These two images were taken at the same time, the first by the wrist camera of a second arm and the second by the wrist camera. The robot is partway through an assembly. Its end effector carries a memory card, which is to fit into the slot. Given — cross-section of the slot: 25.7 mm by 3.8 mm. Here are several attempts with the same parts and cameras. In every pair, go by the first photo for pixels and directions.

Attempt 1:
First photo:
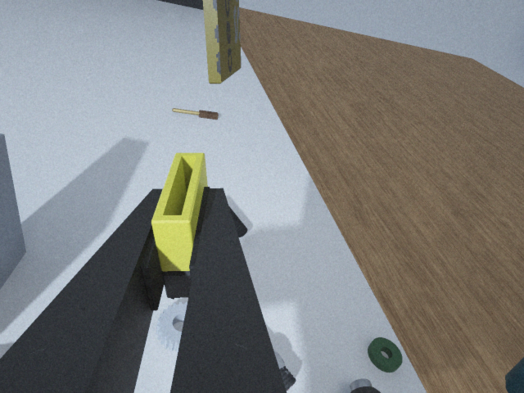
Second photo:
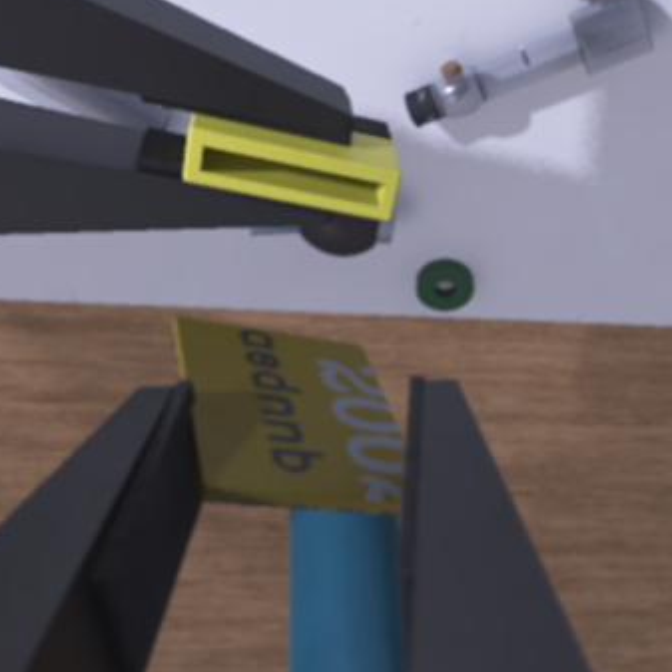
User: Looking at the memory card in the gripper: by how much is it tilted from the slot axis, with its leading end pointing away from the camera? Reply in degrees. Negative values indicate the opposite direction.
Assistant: -10
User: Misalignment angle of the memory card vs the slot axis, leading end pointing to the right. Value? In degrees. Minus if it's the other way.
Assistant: -1
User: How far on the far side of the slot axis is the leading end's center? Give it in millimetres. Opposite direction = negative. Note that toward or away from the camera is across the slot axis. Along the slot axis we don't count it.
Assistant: -2.8
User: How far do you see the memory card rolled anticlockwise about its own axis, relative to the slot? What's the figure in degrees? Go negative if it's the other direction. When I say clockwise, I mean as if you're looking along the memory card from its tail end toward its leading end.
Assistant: -6
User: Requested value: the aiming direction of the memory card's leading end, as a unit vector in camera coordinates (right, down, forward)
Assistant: [0.02, 0.91, 0.41]

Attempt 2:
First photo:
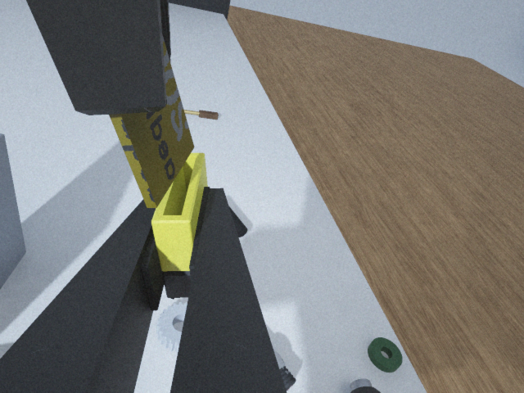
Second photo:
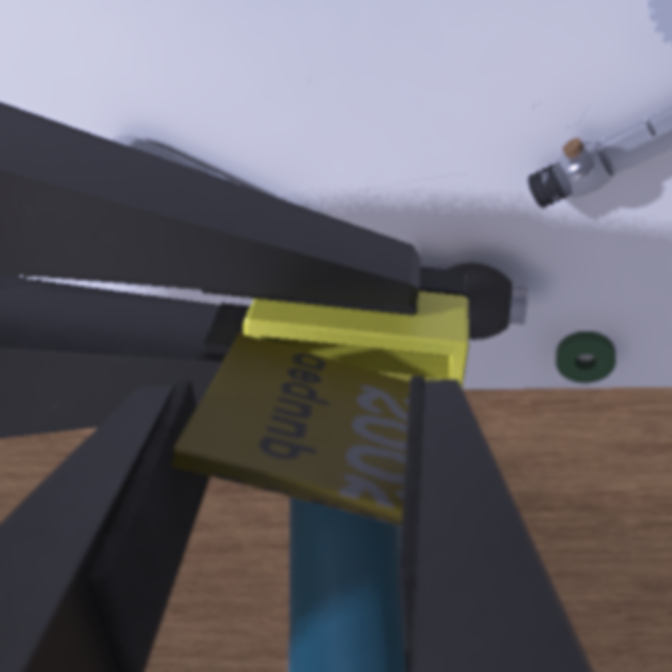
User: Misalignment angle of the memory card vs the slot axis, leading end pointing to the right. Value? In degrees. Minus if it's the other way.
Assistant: 9
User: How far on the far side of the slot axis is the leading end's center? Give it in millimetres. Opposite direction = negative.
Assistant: -3.0
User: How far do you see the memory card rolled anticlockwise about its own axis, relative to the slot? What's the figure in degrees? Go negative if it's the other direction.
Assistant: -11
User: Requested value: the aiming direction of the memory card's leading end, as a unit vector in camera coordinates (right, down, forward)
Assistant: [0.15, 0.81, 0.57]

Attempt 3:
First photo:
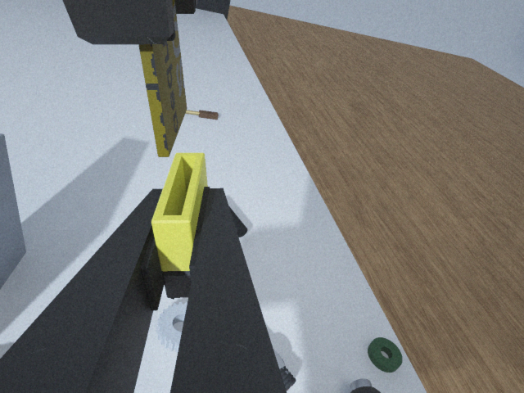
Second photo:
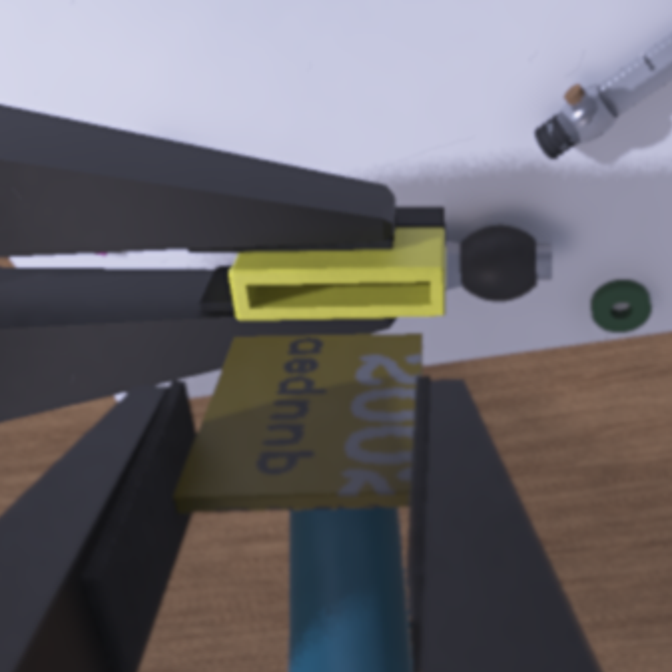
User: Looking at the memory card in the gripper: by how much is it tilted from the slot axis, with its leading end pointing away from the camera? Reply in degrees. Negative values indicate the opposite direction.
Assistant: 0
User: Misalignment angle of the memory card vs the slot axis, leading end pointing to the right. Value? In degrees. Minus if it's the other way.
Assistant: 0
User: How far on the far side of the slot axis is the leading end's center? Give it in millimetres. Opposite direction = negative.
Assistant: 0.0
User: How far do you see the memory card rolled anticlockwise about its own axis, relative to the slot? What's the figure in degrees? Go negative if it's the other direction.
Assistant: 0
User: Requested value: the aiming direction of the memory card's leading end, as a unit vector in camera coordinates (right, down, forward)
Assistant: [0.00, 0.83, 0.56]
